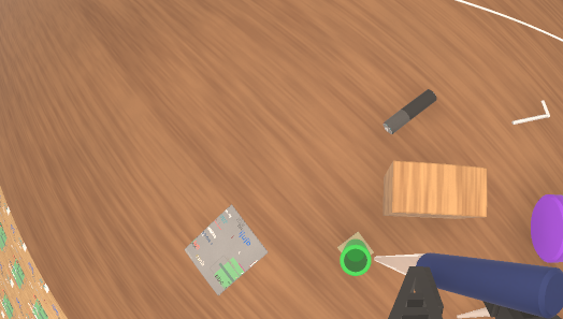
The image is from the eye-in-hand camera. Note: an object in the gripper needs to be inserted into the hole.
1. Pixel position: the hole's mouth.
(355, 260)

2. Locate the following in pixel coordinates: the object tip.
(376, 258)

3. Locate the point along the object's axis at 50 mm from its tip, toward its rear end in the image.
(437, 270)

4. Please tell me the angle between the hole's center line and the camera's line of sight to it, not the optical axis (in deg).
6°

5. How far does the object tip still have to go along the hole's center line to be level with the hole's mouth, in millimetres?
Unclear when looking along the axis: probably 0 to 10 mm. A look from the side would help.

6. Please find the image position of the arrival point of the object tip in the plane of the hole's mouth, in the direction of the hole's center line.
(375, 258)

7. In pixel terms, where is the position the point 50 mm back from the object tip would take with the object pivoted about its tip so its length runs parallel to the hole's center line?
(385, 274)

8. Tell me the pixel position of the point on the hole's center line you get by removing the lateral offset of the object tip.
(355, 260)

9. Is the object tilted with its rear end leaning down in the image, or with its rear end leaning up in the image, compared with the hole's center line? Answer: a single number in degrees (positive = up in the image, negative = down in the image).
1

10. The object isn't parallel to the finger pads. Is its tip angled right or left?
left

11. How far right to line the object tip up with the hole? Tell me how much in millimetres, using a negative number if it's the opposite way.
-10

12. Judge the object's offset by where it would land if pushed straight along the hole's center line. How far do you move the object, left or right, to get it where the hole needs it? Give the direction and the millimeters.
10 mm left

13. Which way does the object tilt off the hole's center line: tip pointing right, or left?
left

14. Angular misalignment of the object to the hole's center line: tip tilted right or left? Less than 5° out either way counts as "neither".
left

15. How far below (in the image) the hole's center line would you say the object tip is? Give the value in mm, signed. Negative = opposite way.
-1

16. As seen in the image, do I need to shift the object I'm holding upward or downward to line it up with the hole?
downward
